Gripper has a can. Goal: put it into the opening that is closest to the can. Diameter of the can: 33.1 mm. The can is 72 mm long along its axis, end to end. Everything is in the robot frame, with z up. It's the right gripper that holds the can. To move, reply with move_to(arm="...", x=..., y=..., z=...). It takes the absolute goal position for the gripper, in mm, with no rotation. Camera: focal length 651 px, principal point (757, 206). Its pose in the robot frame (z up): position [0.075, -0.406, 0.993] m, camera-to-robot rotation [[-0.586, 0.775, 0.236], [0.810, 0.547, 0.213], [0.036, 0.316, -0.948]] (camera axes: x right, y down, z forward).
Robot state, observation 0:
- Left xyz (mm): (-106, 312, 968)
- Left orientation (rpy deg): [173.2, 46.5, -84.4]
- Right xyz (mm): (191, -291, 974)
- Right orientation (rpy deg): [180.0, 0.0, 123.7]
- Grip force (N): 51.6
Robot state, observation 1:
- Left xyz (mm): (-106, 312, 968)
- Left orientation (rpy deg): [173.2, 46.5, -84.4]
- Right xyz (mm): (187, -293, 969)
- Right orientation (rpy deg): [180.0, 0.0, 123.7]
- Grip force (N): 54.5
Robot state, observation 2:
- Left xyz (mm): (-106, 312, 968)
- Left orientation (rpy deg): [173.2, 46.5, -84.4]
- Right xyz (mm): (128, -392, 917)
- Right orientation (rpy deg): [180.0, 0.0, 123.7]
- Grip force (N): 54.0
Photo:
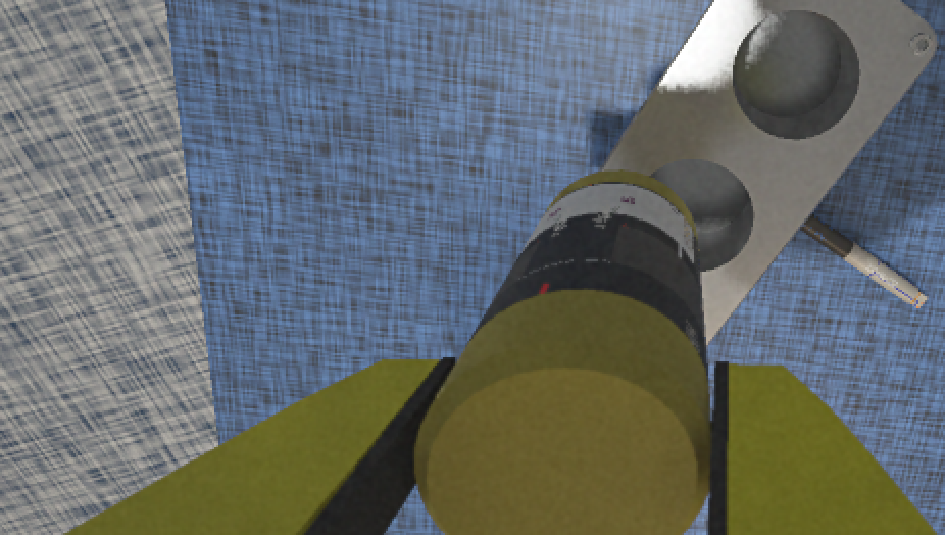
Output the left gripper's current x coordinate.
-106 mm
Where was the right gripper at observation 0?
(191, -291, 974)
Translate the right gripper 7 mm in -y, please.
move_to(arm="right", x=128, y=-399, z=917)
